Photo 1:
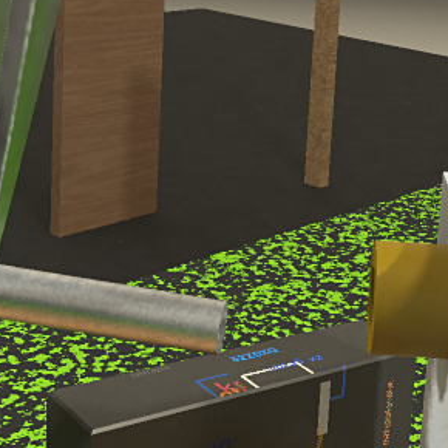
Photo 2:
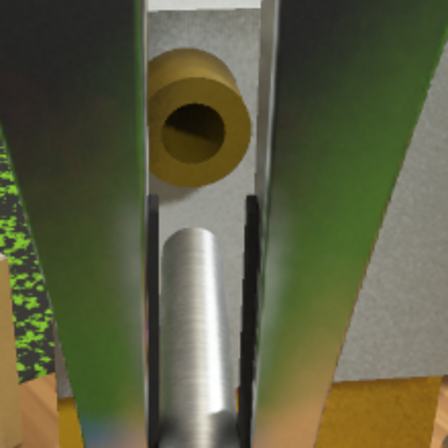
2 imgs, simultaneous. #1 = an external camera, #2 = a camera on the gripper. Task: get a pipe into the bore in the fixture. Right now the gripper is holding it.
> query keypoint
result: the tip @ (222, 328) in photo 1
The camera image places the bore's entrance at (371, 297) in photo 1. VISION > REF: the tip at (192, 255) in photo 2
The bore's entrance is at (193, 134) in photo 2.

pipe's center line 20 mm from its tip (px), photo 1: (103, 308)
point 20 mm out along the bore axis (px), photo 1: (246, 289)
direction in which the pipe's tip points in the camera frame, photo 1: [0.99, 0.15, -0.08]
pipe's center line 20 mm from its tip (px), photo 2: (194, 323)
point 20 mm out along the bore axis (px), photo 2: (211, 191)
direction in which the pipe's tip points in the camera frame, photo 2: [-0.01, -0.53, 0.84]
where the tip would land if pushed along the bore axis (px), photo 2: (173, 182)
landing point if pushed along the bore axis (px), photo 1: (367, 336)
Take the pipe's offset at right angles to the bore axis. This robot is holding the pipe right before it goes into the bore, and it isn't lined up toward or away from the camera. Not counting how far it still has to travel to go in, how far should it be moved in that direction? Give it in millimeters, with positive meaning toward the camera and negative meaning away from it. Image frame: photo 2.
+6.9 mm
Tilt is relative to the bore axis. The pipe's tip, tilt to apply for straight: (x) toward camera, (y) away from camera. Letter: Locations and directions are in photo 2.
x
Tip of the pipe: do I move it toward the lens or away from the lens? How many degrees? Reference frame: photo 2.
Toward the lens, 5°
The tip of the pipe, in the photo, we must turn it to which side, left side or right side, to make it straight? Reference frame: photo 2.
left
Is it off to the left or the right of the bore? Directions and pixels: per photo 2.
left
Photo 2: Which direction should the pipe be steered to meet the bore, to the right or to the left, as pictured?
It should be steered to the right.
